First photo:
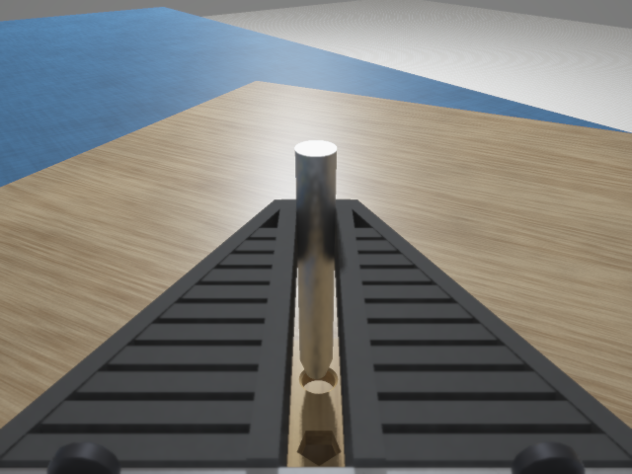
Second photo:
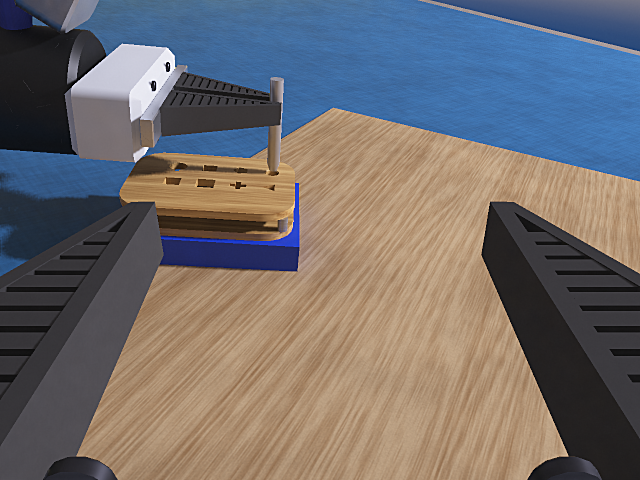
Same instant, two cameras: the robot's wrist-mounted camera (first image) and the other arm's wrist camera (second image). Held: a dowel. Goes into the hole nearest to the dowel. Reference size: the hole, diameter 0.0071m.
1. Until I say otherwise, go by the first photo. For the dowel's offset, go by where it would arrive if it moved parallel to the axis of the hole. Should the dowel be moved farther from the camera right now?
No

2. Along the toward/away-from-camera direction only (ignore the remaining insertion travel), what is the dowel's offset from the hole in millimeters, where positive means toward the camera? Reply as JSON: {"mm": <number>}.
{"mm": -0.6}
